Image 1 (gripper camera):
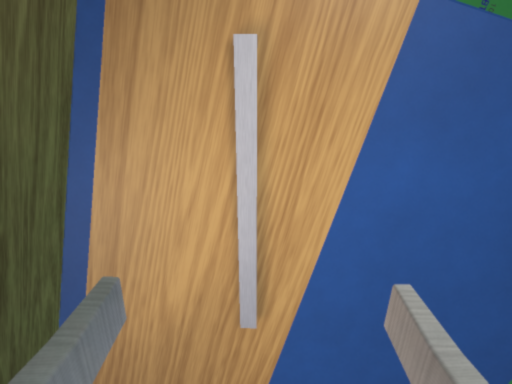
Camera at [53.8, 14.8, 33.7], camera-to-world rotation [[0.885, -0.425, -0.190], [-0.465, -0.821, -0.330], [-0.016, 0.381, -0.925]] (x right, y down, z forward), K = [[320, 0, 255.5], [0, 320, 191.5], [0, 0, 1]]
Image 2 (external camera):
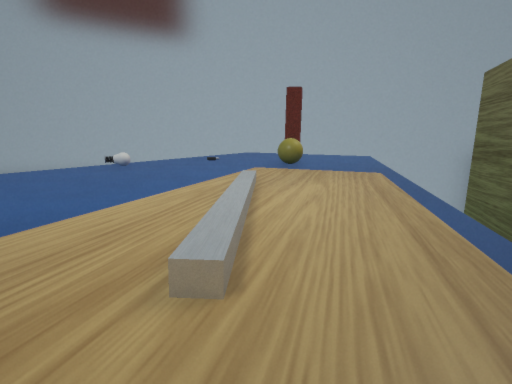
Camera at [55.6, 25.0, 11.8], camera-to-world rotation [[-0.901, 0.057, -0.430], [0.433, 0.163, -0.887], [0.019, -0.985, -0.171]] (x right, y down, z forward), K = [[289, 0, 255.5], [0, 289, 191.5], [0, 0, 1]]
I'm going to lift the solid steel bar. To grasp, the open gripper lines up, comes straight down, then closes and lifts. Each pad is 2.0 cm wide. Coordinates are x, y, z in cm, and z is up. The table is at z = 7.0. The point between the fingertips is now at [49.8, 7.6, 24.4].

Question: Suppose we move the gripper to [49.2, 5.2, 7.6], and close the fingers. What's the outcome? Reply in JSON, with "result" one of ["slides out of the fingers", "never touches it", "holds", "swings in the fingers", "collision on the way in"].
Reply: {"result": "holds"}
